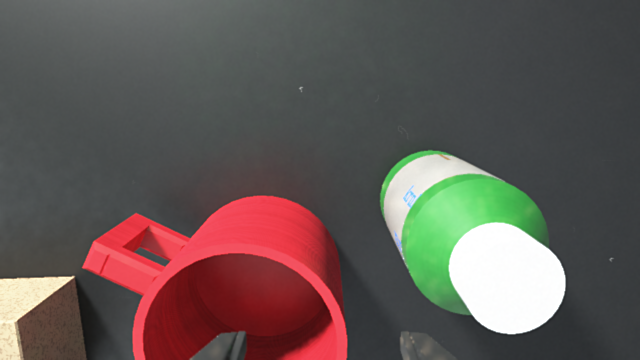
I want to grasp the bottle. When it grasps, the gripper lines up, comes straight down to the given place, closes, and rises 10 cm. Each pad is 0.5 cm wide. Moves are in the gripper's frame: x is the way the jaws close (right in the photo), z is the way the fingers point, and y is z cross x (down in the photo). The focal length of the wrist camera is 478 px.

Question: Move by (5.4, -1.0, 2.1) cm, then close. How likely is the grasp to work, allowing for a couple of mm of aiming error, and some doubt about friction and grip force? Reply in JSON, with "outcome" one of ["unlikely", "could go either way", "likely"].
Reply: {"outcome": "likely"}

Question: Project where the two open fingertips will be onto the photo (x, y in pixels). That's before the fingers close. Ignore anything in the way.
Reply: (444, 269) and (577, 269)
